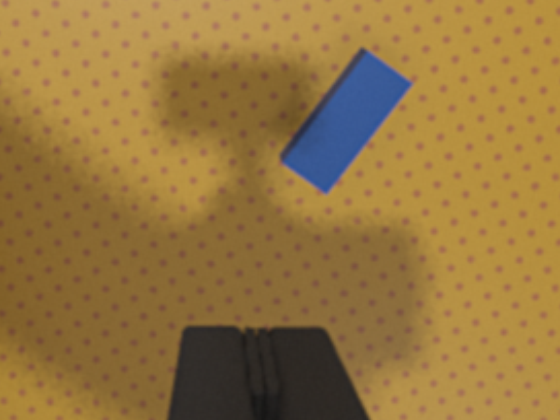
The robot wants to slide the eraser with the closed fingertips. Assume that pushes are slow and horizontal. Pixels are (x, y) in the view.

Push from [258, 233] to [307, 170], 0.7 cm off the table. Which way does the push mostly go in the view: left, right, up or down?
up

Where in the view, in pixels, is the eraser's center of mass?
[344, 120]

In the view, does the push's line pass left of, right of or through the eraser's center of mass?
Through it

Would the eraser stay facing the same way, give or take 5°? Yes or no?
Yes
